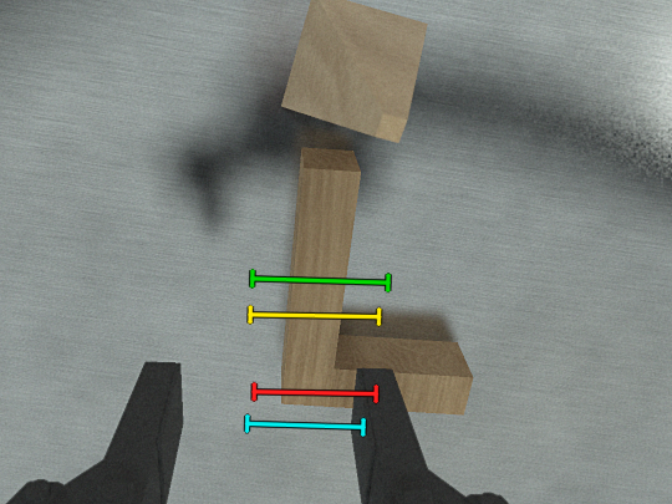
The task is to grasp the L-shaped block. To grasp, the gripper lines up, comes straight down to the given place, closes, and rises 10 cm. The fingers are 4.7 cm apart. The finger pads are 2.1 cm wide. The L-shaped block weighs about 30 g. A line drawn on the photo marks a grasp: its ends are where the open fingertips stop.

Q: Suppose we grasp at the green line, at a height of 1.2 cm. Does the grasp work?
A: Yes.
